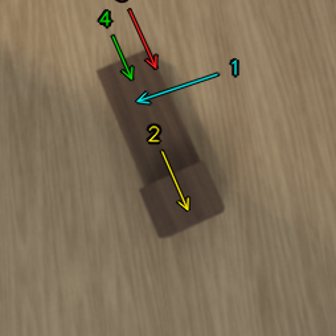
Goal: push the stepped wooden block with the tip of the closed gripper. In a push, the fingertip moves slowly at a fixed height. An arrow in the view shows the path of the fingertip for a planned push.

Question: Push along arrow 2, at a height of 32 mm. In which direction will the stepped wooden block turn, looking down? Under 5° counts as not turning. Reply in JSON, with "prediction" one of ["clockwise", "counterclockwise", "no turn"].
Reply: {"prediction": "no turn"}
